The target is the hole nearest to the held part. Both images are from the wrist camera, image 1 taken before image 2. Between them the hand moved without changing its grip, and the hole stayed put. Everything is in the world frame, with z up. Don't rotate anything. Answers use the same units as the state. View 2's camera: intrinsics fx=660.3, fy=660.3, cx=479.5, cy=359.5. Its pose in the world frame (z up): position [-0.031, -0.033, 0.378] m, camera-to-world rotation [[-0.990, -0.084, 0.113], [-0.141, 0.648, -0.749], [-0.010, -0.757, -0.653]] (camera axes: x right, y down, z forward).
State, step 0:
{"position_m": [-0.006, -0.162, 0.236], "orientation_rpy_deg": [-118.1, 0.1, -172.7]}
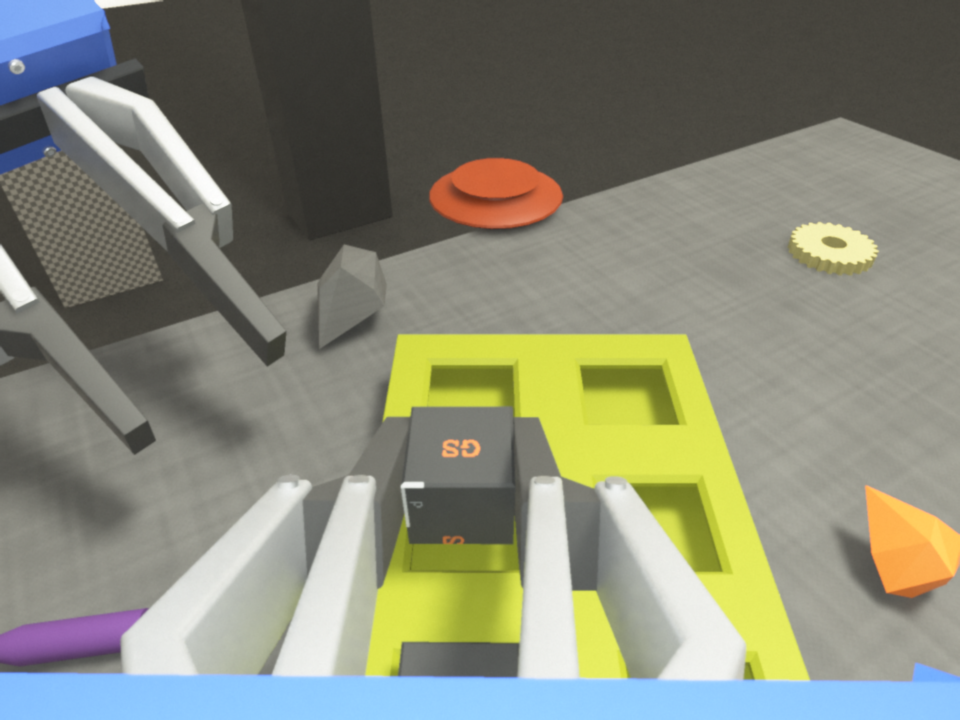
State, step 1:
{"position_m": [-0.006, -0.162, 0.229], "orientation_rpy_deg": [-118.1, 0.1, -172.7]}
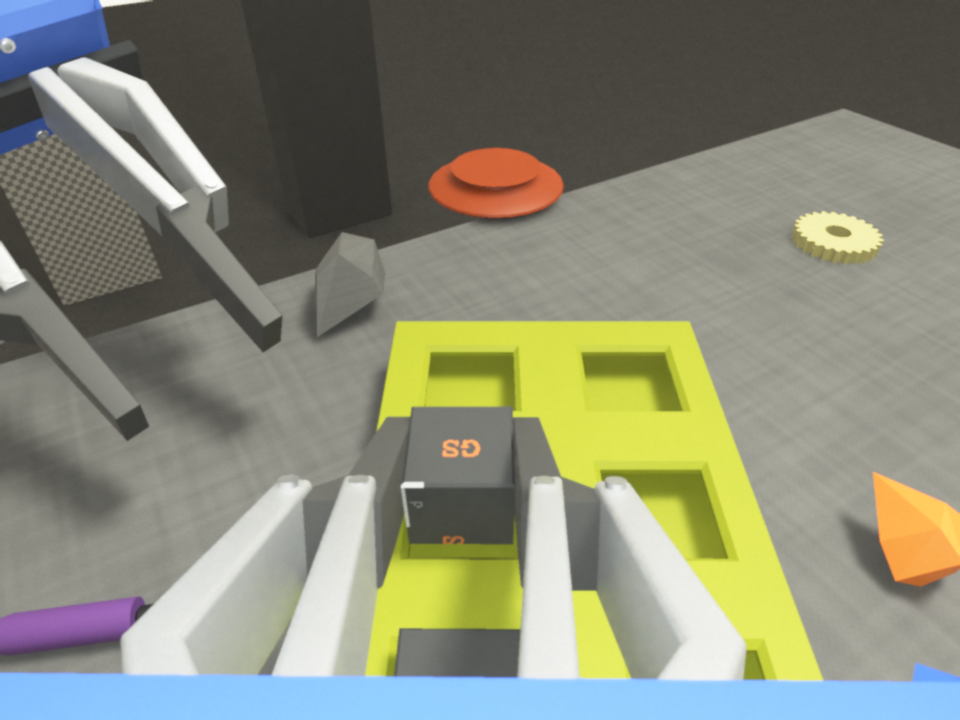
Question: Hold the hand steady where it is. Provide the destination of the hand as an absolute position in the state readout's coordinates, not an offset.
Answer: [-0.006, -0.162, 0.229]
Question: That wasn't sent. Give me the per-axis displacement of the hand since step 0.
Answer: [0.000, 0.000, -0.007]
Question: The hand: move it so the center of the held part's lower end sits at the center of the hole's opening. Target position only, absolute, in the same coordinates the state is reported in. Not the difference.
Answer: [-0.007, -0.163, 0.227]
